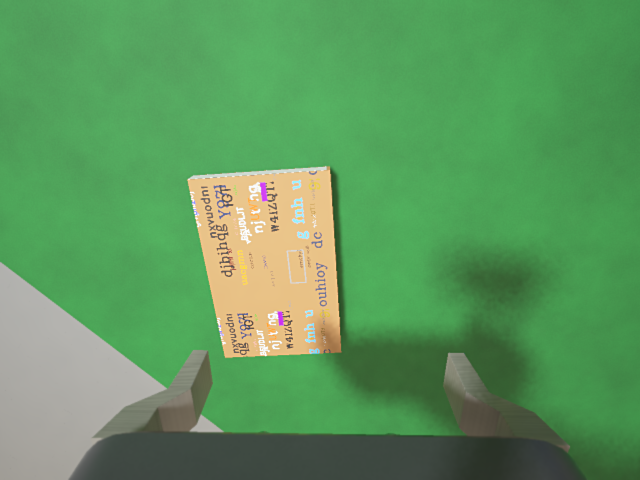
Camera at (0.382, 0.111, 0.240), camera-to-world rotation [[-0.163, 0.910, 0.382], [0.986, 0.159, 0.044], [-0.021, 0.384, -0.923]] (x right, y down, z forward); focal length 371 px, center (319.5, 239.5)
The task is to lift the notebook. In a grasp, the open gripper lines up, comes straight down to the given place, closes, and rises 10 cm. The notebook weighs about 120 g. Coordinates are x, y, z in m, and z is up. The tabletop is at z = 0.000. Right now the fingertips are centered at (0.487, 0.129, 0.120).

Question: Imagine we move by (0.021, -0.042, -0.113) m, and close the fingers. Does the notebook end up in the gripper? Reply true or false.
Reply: false
